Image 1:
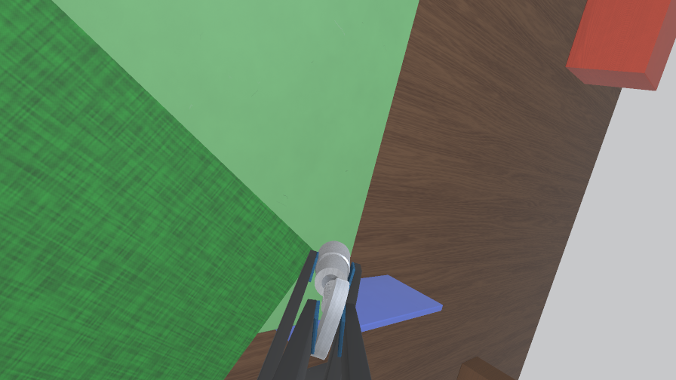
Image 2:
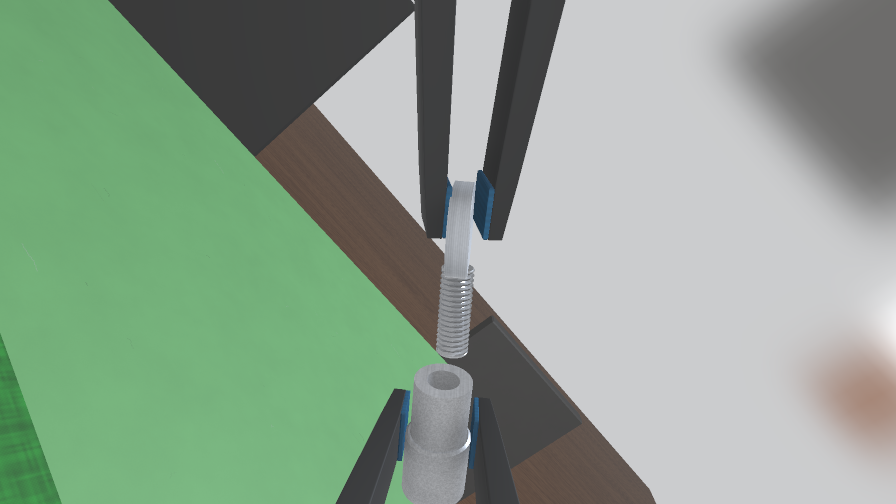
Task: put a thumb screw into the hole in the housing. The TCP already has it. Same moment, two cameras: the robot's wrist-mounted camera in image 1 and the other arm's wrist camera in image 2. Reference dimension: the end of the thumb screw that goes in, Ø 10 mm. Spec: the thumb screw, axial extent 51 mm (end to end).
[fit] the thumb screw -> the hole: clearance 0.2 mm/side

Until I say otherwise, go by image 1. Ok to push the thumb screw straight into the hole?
No. Tilt the thumb screw's tail end 5° away from the camera, pivoting on its tip. Move the thumb screw 1.9 mm left and 1.3 mm away from the camera. Then push it straight in.
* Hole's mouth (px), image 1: (330, 283)
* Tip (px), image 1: (333, 288)
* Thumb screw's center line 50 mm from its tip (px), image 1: (328, 329)
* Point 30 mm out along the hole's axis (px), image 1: (327, 308)
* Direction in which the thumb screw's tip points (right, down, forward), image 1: [0.04, -0.11, 0.99]
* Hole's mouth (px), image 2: (443, 380)
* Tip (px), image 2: (451, 351)
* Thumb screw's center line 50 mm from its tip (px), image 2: (463, 190)
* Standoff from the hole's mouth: 9.6 mm
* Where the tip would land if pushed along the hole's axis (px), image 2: (449, 377)
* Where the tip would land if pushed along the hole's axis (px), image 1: (334, 281)
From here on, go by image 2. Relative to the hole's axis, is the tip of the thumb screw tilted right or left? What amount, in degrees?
Right, 1°
